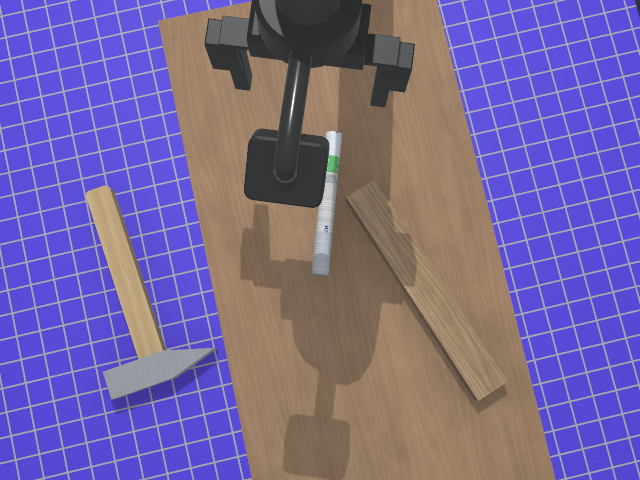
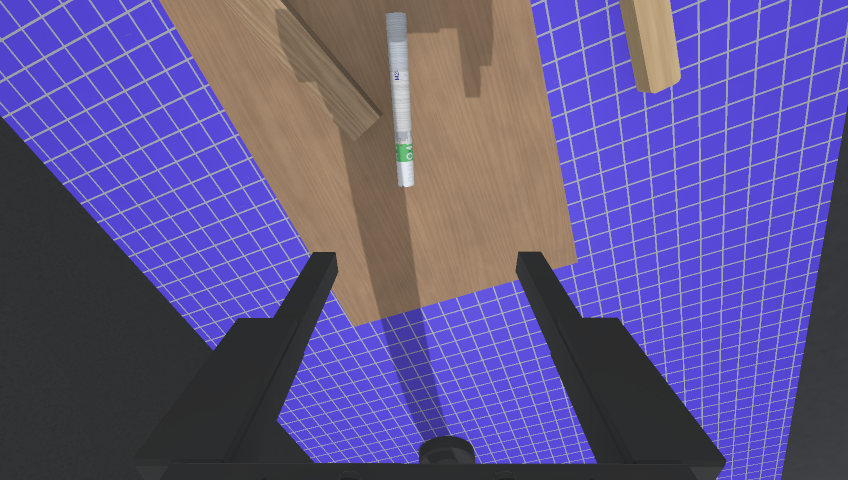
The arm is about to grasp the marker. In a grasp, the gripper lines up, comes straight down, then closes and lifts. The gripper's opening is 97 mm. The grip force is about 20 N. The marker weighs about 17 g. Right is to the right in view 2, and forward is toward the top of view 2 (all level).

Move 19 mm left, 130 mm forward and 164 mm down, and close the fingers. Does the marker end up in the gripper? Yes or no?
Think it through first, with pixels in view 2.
Open fingertips: [342, 16] and [463, 15]
Their height above the table: 6 mm
Way in: clear.
The fingers overlap it by 10 mm from their tips.
Width at the pads: 15 mm
Once gripped, the pads press on it head-on.
Weight: about 17 g
Center of mass: [401, 107], 67 mm horizontally from the middle of where it's gripped
The pads can hold that.
Answer: Yes
